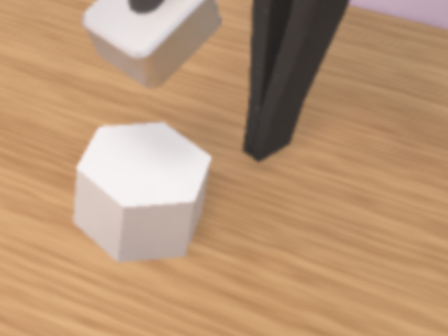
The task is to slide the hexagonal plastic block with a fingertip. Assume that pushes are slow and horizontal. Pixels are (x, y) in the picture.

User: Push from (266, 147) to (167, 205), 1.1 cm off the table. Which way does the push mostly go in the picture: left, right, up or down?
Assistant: left

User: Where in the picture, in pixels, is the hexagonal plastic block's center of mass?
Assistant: (141, 190)

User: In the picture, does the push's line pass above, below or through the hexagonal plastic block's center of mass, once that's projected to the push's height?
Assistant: Below it

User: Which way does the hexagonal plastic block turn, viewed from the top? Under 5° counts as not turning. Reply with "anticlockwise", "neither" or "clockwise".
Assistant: clockwise
